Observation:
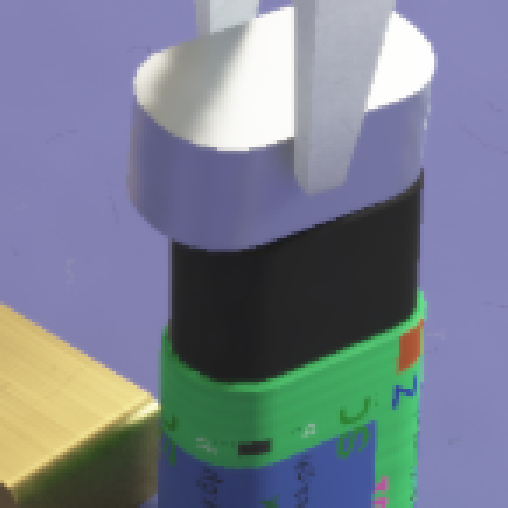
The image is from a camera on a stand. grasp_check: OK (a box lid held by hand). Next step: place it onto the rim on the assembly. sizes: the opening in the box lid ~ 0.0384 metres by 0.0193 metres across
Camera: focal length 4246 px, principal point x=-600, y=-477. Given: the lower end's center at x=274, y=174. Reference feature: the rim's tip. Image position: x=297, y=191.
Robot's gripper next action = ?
Tilt the box lid's top 3° left and 3° to the far side, pivoting on its lower end. Roll it 3° counterclockwise, as seen from its top. Shift the box lid 3.2 mm right and 10.7 mm to the far side. Then push it straight on.
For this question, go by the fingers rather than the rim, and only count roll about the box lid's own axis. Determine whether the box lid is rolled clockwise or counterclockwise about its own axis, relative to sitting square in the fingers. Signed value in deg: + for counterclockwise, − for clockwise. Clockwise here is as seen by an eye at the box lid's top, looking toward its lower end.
8
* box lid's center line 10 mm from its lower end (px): x=280, y=116
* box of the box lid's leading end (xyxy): [127, 100, 420, 252]
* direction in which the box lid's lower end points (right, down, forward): [0.03, 0.86, 0.51]
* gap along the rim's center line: 10.3 mm
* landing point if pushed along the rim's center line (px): x=272, y=236
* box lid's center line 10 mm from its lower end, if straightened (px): x=276, y=113
